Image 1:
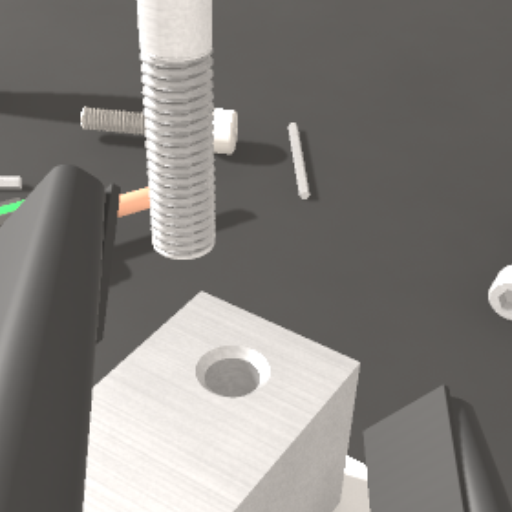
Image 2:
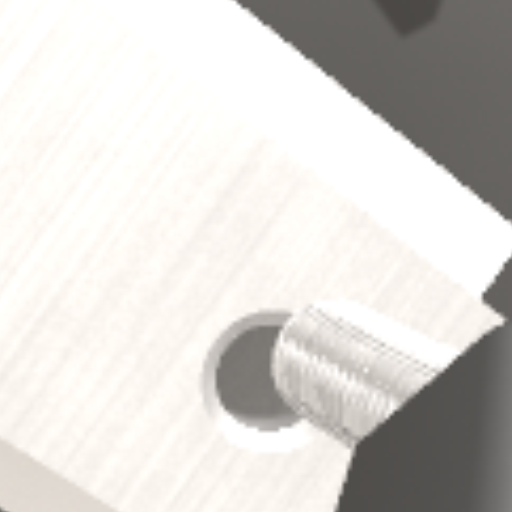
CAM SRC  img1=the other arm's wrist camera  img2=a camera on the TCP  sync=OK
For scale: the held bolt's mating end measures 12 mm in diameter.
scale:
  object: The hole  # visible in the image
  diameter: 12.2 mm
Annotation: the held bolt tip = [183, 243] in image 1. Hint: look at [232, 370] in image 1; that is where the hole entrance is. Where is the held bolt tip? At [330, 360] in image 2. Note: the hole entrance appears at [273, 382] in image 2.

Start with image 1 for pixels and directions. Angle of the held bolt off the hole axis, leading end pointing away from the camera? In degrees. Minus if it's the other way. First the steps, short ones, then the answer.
If it were straight, the held bolt would be seen about 54° from end-on
It's seen about 57° from end-on
Its back end leans 57 - 54 = 3° further from the camera, so its leading end points nearer to the camera
Answer: -3

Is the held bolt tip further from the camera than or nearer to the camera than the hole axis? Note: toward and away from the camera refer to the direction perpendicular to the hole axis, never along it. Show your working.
Image 1: leading end at [183, 243], hole at [232, 370]
Image 2: leading end at [330, 360], hole at [273, 382]
Let g be the gap along the axis, d the offset away from image 1's camera, and s the offset to the right in image 1
s ≈ -9.5 mm
In image 1 it looks 23.6 mm out along the axis: 0.72 g + 0.7 d + 0.02 s = 23.6
In image 2 it looks -5.0 mm across the axis (down is positive): -0.66 d + 0.75 s = -5.0
Solving: g = 36.2 mm, d = -3.2 mm
Answer: Nearer
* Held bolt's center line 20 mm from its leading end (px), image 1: [180, 145]
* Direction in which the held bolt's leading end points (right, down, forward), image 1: [-0.02, 0.75, 0.66]
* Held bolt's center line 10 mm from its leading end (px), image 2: [366, 381]
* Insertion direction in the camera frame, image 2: [-0.39, -0.30, 0.87]
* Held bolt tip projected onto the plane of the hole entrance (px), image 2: [245, 298]
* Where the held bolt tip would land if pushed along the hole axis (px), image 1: [188, 381]
